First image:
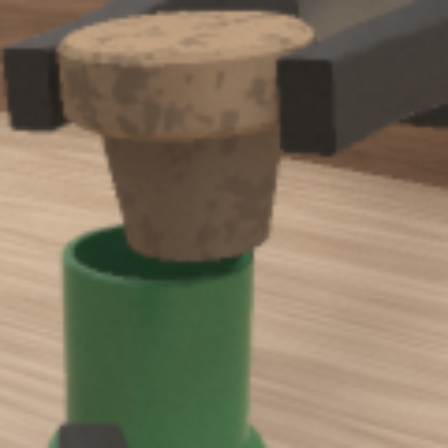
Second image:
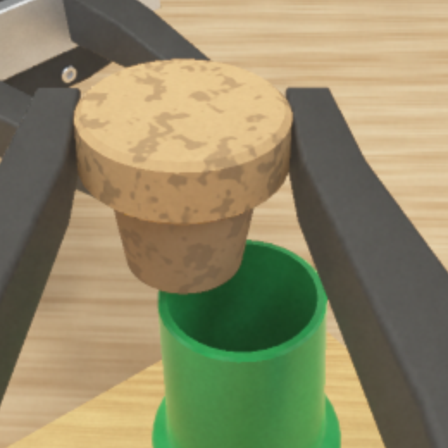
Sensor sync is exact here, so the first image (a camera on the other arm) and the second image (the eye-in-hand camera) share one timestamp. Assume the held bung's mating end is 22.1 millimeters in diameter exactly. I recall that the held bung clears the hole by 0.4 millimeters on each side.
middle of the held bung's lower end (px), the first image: (198, 236)
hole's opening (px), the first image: (157, 249)
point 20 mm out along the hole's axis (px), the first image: (156, 102)
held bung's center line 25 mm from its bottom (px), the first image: (185, 39)
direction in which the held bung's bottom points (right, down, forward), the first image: [0.12, 0.92, 0.37]
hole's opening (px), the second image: (241, 293)
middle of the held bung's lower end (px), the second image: (183, 253)
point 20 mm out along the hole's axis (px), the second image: (238, 187)
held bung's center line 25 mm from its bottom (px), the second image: (183, 112)
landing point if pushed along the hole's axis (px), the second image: (185, 276)
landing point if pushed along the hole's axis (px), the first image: (198, 270)
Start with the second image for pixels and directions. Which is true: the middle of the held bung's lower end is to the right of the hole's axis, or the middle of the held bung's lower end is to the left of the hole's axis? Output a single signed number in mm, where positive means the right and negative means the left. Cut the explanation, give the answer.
-8.5
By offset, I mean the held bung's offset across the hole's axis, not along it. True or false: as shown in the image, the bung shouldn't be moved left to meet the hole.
True
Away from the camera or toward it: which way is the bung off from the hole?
away
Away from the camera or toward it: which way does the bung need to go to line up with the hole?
toward
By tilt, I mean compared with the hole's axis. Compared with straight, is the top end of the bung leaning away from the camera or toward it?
Away
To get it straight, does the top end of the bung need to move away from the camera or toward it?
Toward
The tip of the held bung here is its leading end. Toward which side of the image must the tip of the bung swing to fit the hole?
Right
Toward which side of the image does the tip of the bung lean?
Left
